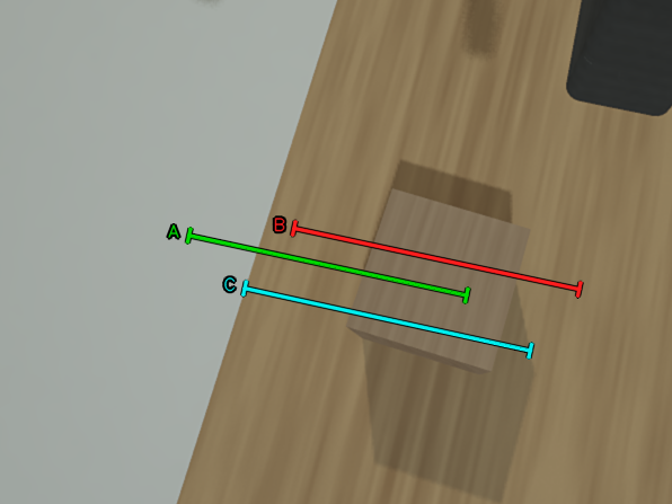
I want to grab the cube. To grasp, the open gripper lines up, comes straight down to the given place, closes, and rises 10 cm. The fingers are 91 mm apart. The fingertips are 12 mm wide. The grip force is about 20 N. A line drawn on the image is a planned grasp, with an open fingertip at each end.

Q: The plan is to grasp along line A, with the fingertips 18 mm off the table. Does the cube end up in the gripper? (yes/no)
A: no
